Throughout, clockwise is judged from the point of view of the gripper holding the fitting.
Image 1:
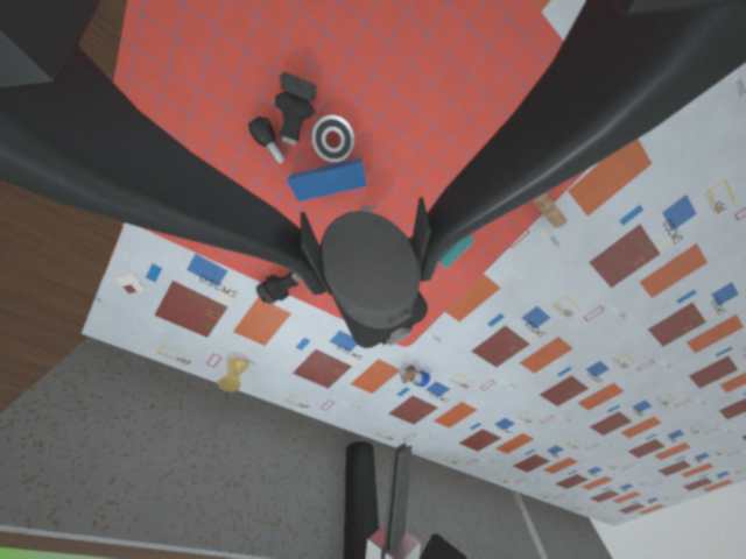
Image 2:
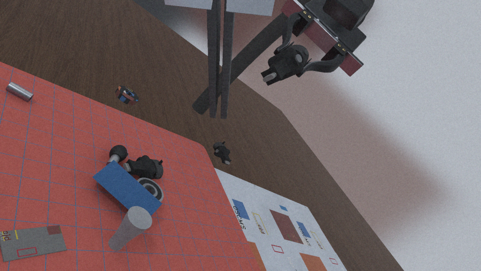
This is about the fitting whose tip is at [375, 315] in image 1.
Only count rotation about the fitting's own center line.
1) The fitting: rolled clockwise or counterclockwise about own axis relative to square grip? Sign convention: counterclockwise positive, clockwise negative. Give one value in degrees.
21
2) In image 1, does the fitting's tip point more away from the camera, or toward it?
Away
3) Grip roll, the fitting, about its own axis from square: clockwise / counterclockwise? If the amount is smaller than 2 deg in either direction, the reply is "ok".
Counterclockwise
